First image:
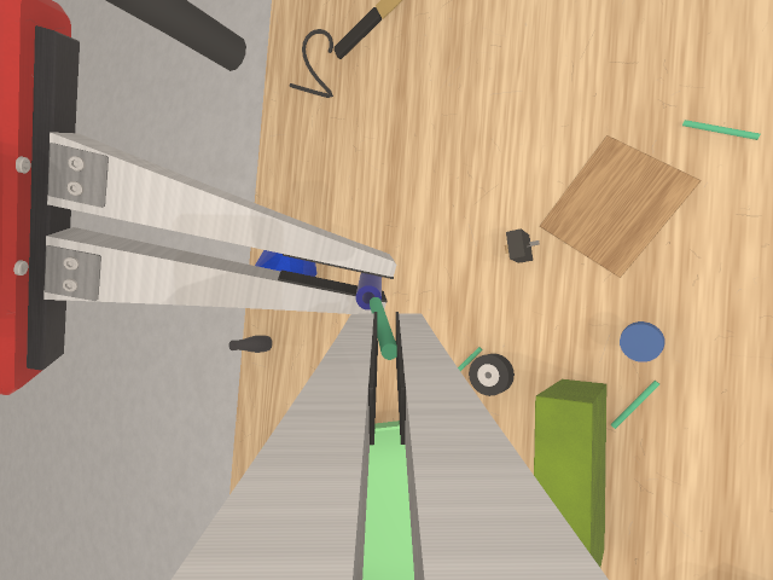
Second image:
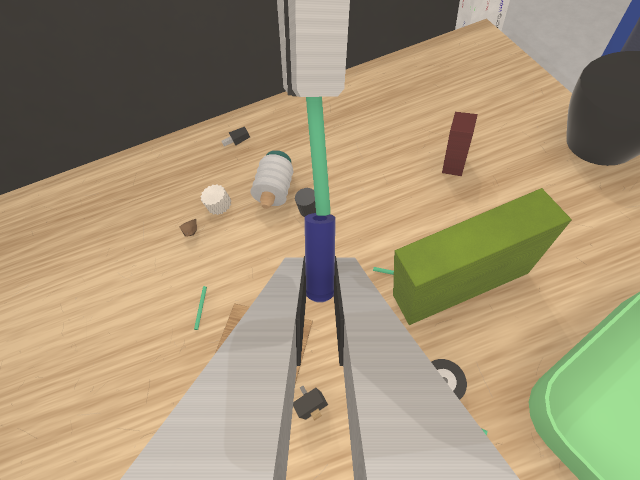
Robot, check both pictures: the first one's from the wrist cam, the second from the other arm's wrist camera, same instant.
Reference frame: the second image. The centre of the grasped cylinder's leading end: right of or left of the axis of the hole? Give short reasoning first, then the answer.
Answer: Tip at (323, 213), hole at (320, 218)
Gap along the axis ≈ 0.4 mm
Pushed straight in, it lands at (323, 214)
Its miss has a component of 3.5 px right
Scale that way ≈ 3.36 px/mm
Offset = 3.5 / 3.36 = 1.0 mm
So: Right
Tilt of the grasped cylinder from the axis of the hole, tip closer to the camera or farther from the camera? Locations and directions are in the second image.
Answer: Closer
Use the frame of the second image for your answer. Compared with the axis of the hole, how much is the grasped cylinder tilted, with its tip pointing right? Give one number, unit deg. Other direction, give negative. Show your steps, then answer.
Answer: Tip at (323, 213)
30 mm back along its center line: (314, 107)
If it were straight, that would be at (323, 107)
The difference has a component of 9.3 px left
At about 3.71 px/mm, that's 9.3 / 3.71 = 2.5 mm
Its back end leans asin(2.5 / 30) = 5° that way, so its tip points right
So: 5
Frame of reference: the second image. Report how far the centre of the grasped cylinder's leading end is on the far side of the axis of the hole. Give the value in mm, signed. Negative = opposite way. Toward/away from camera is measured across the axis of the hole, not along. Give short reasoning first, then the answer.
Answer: The second image: tip at (323, 213), hole at (320, 218)
The first image: tip at (375, 302), hole at (368, 298)
Let g be the gap along the axis, d the offset away from the second image's camera, and s the offset to the right in the second image
s ≈ 1.0 mm
In the second image it looks 1.3 mm out along the axis: 0.94 g + 0.35 d = 1.3
In the first image it looks 2.6 mm across the axis (right is positive): 0.99 d - 0.14 s = 2.6
Solving: g = 0.4 mm, d = 2.8 mm
So: 2.8
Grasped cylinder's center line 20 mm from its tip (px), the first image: (380, 319)
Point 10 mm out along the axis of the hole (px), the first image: (367, 307)
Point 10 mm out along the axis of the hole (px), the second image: (320, 184)
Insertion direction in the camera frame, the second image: [0.00, 0.91, 0.41]
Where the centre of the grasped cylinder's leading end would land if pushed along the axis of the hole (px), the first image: (375, 302)
